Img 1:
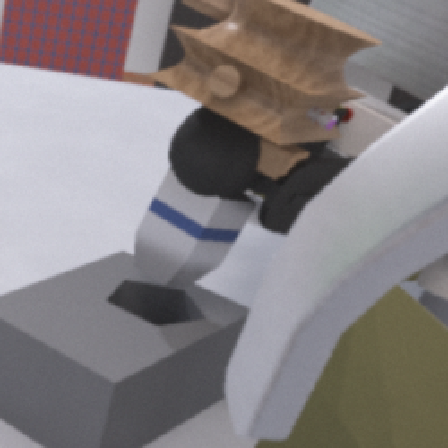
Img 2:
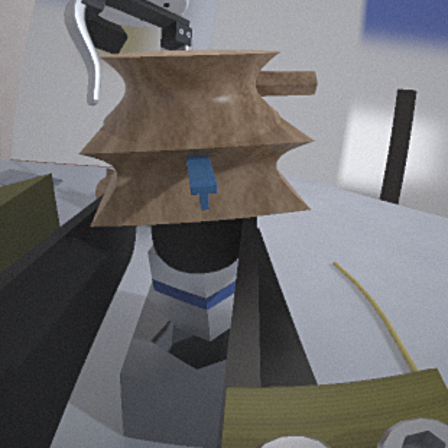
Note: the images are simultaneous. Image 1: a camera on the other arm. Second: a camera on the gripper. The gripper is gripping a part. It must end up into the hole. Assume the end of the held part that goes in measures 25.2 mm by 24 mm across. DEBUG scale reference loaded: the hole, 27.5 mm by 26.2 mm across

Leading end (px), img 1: (159, 272)
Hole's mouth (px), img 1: (155, 302)
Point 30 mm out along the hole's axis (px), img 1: (181, 200)
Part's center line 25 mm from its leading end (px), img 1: (204, 191)
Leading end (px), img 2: (206, 320)
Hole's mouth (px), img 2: (198, 339)
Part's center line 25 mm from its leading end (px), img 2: (199, 250)
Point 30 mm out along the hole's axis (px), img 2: (209, 252)
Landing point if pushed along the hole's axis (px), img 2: (204, 341)
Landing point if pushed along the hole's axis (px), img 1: (152, 299)
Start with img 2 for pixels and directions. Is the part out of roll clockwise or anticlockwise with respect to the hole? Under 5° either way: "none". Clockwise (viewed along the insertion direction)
Anticlockwise
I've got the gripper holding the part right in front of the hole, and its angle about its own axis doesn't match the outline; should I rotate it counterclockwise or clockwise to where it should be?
Rotate it 7.3° clockwise.
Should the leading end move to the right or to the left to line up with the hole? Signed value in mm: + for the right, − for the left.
-1.7
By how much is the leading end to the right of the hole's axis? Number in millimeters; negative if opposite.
1.7
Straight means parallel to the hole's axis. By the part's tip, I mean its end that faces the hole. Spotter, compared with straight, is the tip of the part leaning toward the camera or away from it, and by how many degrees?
Away from the camera, 10.8°
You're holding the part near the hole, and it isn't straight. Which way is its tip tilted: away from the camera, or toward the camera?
away
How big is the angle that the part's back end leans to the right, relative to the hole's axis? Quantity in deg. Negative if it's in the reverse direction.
-9.5
